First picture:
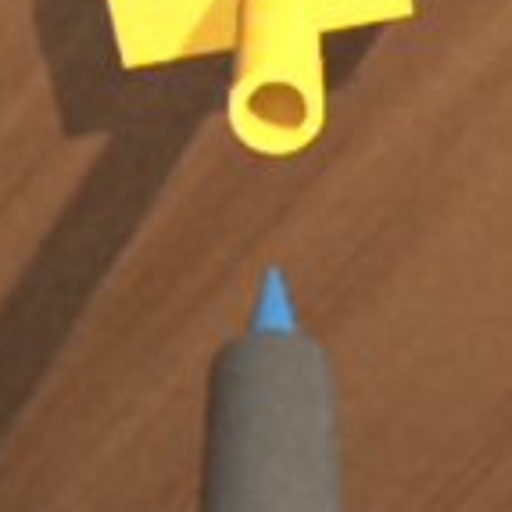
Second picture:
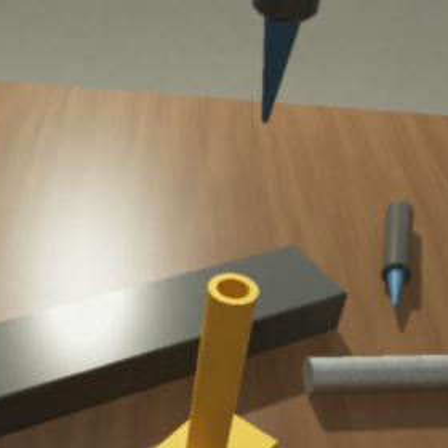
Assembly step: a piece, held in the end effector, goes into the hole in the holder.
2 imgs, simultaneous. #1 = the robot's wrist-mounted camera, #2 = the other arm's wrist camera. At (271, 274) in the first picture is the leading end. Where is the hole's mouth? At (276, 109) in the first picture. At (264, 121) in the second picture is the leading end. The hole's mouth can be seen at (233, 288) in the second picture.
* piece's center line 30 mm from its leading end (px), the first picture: (270, 438)
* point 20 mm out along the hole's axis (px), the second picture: (246, 213)
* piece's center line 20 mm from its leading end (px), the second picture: (283, 13)
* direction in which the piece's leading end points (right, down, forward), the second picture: [-0.07, 0.72, 0.69]
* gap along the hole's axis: 41.4 mm
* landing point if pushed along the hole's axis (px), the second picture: (235, 292)
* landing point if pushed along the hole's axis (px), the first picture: (272, 118)
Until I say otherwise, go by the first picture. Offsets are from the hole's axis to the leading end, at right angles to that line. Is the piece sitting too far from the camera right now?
Yes
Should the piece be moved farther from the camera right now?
No
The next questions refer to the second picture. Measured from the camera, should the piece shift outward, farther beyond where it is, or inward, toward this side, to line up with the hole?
Outward
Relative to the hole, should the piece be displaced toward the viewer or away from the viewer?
Away from the viewer
